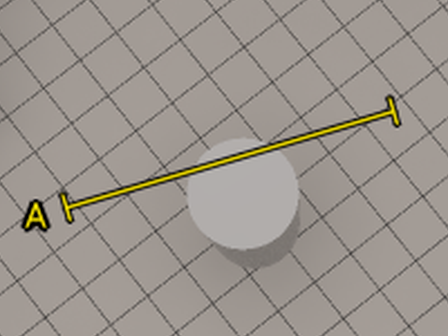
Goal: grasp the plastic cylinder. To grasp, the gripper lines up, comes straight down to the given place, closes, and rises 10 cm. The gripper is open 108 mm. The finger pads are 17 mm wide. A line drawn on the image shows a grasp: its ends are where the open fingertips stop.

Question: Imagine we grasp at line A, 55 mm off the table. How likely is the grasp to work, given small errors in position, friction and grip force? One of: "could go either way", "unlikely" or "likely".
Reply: likely
